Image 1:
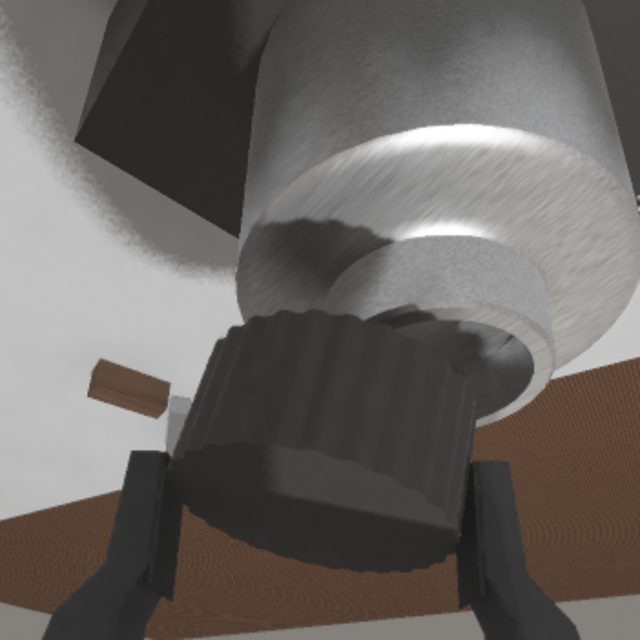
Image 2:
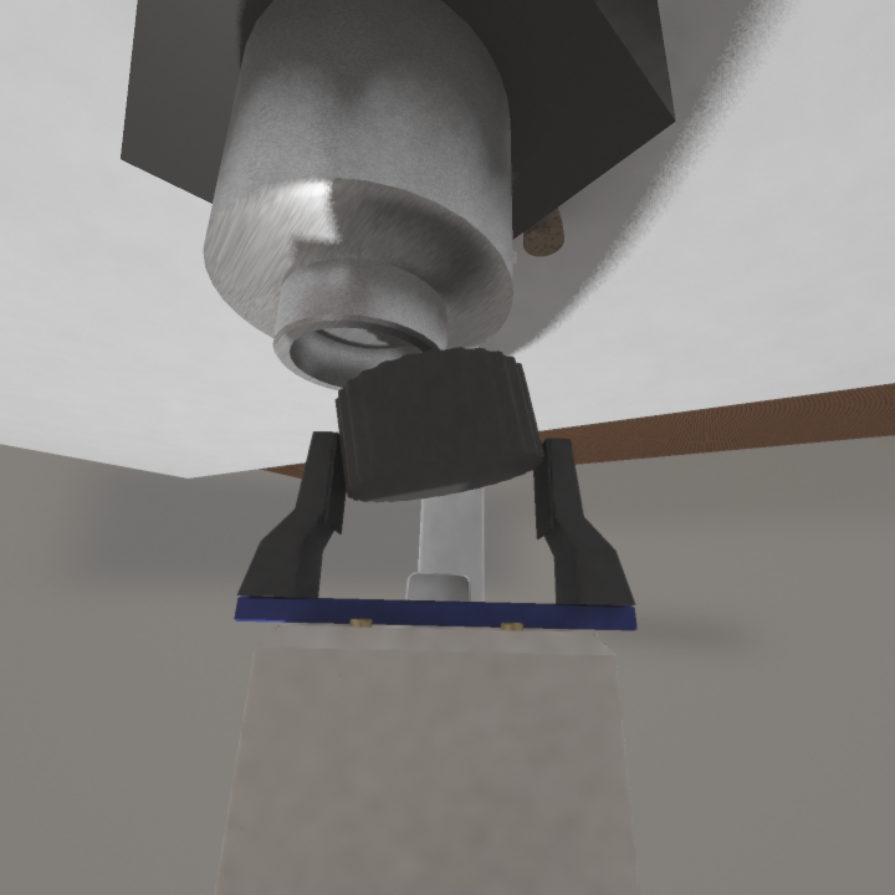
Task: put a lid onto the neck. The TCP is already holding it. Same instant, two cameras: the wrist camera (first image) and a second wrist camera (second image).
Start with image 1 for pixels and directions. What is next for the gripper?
Tilt the lid's rear end 12° to the right and 2° away from the viewer, pivoting on its leading end. Shift the lid 0.021 m to the right and 0.005 m away from the viewer. Then push it straight on.
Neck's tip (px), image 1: (435,380)
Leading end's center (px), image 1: (339,402)
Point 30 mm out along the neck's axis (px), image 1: (443,502)
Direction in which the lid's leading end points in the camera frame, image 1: [0.22, -0.87, 0.43]
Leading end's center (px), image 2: (431,394)
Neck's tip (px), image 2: (362,364)
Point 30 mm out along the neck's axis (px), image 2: (354,457)
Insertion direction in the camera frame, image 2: [0.02, -0.96, 0.27]
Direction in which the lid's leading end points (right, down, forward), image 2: [-0.18, -0.95, 0.25]
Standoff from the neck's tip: 0.008 m
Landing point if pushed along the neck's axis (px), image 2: (432,370)
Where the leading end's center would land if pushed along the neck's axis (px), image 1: (340,371)
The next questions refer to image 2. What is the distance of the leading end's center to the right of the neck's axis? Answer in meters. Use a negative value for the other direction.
0.022
